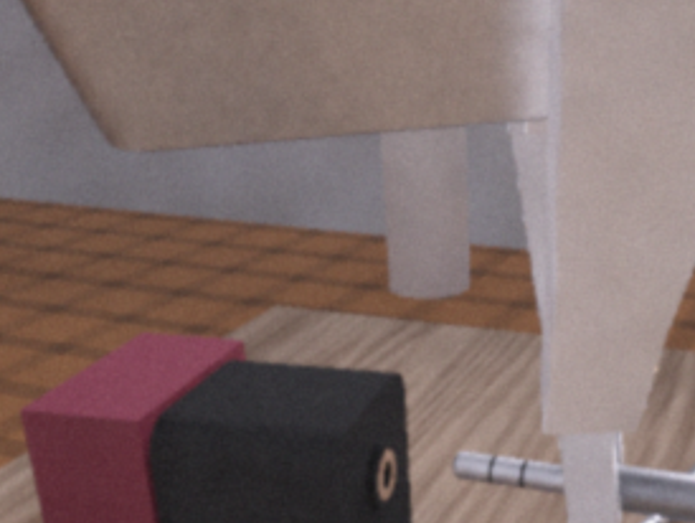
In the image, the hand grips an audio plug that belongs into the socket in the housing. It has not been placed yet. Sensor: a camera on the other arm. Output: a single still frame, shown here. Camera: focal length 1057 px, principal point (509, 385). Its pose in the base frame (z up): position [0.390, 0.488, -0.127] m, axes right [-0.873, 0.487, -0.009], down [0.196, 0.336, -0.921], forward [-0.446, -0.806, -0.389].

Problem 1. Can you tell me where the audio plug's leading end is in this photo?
(455, 464)
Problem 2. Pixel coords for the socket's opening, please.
(387, 475)
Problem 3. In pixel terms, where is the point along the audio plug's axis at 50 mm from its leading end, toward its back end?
(669, 495)
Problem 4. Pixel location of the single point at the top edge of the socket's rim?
(388, 460)
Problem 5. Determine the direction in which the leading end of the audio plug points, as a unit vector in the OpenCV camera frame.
[-0.95, -0.11, 0.29]
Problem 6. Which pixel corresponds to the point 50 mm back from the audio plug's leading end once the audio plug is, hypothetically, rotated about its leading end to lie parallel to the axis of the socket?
(671, 485)
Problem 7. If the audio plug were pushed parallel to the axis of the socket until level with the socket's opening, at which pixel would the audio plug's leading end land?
(385, 457)
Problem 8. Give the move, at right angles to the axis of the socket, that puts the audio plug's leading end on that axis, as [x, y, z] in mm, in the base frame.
[-0.1, -0.1, -4.7]
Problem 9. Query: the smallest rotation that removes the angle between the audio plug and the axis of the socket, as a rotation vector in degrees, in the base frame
[0, 0, 5]
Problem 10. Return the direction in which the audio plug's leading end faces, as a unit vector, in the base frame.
[0.68, -0.73, 0.00]
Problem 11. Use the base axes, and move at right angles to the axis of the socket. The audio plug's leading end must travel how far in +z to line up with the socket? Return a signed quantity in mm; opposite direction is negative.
-5
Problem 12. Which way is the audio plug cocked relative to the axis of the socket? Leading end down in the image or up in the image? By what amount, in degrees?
Up, 3 degrees
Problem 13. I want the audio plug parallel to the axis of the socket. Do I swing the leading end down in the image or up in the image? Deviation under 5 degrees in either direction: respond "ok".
ok
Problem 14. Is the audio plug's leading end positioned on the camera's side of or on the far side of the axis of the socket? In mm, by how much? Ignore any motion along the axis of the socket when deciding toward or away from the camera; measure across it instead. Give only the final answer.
Camera's side, 2 mm
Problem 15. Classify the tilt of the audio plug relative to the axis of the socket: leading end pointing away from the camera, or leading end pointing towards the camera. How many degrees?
Away, 5 degrees
